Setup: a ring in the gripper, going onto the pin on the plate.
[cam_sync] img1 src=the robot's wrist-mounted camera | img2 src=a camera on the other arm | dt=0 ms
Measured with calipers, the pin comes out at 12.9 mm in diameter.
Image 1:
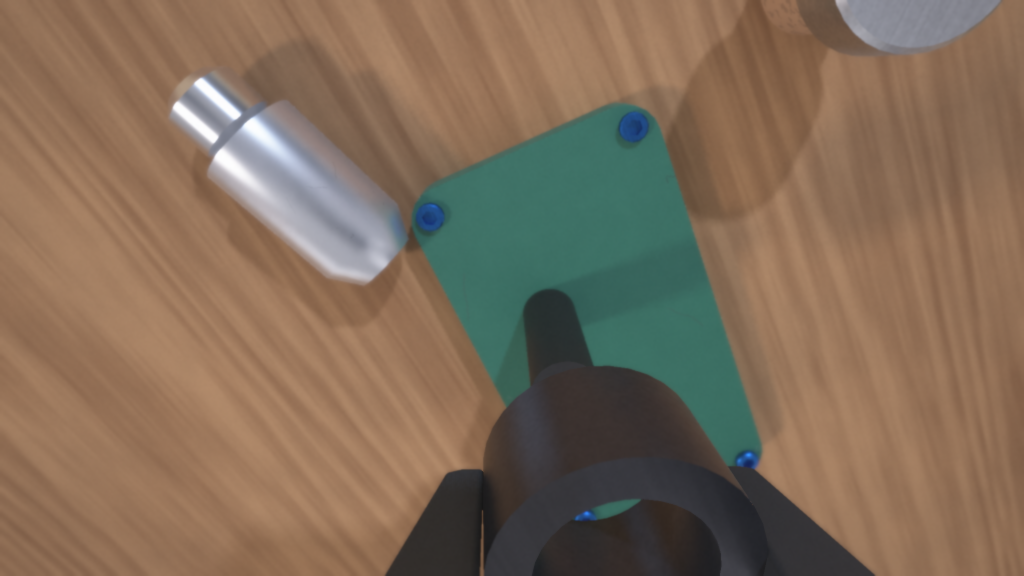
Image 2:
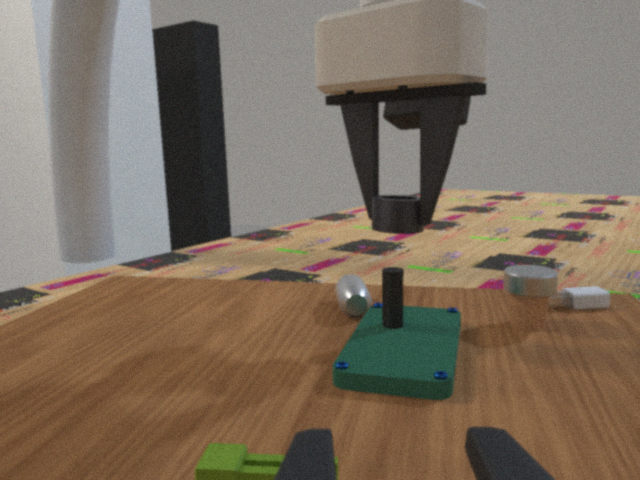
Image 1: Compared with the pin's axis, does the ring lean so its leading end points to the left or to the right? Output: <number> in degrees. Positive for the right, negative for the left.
-2
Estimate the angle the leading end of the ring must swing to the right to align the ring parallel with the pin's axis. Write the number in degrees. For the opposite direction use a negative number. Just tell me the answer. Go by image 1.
+2
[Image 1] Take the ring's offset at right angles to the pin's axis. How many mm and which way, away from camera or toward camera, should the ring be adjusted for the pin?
4 mm away from the camera.
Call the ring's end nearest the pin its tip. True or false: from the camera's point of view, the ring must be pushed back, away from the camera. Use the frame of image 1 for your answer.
True
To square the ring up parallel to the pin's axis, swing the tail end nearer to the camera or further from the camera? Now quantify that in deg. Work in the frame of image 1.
further, 2 degrees
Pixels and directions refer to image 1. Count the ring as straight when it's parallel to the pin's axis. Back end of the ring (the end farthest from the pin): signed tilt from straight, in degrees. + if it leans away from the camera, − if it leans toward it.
-2°
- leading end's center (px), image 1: (592, 462)
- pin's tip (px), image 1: (565, 392)
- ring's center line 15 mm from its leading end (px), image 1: (617, 547)
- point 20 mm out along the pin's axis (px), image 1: (581, 466)
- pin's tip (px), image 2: (392, 269)
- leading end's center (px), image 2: (397, 229)
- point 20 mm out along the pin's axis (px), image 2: (392, 236)
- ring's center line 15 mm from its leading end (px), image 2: (398, 204)
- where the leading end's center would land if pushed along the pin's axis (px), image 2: (397, 268)
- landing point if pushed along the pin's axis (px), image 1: (570, 374)
